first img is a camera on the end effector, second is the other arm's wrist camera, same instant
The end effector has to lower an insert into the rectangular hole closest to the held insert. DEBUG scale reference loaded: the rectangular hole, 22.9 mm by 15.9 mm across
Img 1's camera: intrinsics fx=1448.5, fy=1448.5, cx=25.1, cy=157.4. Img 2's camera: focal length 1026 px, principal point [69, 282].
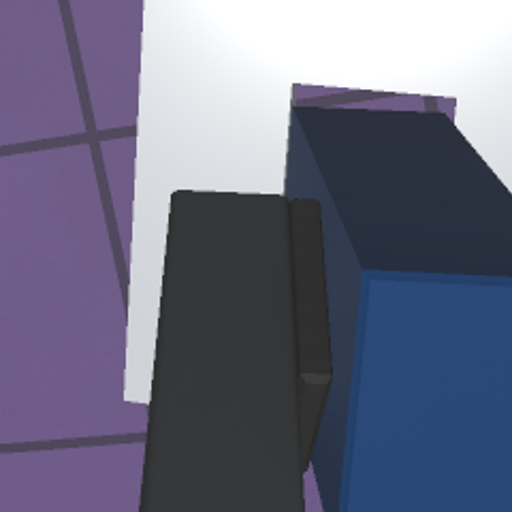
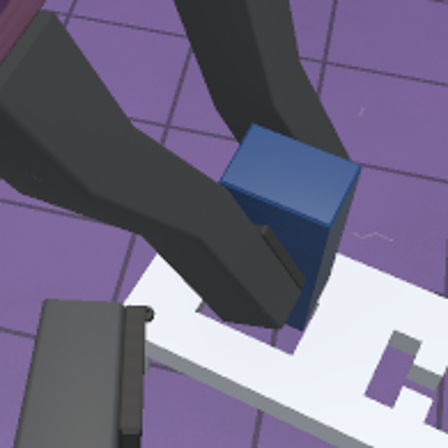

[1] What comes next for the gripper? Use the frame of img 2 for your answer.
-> Tilt the insert's tail end 2 degrees to the right and 12 degrees further from the camera, pivoting on its tip. Move the insert 1.2 mm to the left. Then guide it straight in.
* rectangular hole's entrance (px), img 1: [362, 200]
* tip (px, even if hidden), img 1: [357, 214]
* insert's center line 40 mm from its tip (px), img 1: [442, 397]
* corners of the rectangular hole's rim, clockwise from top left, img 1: [291, 82], [457, 97], [432, 316], [274, 295]
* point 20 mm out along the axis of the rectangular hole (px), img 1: [347, 265]
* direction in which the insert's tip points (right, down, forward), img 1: [0.07, -0.28, 0.96]
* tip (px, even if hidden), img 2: [269, 285]
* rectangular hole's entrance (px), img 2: [257, 307]
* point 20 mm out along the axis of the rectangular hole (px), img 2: [273, 250]
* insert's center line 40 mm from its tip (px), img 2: [288, 185]
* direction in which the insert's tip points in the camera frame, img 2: [0.09, 0.45, 0.89]
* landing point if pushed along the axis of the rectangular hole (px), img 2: [263, 309]
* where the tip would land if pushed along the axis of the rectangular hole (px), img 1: [363, 188]
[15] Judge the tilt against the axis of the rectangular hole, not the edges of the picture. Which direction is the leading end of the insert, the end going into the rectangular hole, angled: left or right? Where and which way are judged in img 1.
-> left
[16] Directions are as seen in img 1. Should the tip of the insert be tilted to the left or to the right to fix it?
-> The tip should be tilted to the right.
